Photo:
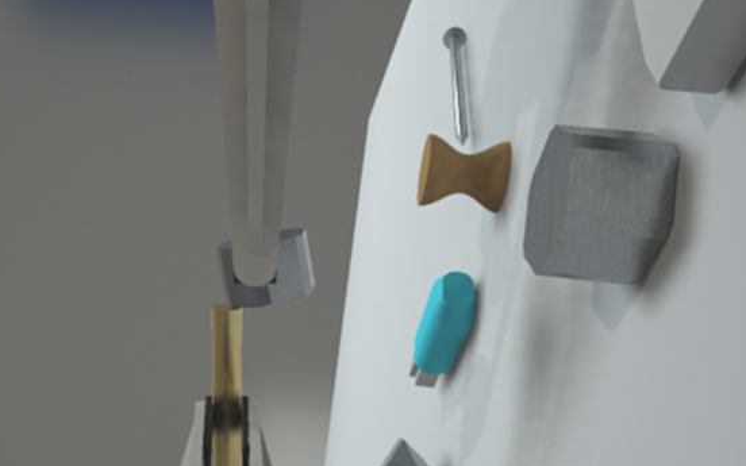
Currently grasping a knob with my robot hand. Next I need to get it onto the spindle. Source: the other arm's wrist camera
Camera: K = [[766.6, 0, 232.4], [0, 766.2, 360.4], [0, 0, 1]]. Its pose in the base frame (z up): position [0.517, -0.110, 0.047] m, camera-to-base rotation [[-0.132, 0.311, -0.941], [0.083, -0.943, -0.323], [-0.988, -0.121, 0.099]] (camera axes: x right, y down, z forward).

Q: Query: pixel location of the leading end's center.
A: (271, 295)

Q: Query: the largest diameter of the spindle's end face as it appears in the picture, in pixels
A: 30 px

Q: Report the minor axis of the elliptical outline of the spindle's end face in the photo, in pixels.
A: 7 px

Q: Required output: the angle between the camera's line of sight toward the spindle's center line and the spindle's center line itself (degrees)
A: 75.8°

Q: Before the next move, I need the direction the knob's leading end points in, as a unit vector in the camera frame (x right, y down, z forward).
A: [0.19, 0.94, 0.28]

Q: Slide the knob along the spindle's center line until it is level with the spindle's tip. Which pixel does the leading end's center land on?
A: (271, 306)

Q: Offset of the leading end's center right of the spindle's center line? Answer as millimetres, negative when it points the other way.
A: 11.1

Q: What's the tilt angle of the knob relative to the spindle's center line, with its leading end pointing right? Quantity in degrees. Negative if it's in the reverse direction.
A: 11.1

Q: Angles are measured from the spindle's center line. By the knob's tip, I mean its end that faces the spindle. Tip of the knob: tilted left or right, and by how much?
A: Right by 11.1°

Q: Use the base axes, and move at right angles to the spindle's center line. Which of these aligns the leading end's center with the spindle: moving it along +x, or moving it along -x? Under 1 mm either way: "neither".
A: +x

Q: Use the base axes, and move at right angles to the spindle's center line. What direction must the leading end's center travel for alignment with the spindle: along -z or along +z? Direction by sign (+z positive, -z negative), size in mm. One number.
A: 10.9

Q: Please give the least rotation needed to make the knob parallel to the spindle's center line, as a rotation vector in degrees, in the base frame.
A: [-11, 0, 0]
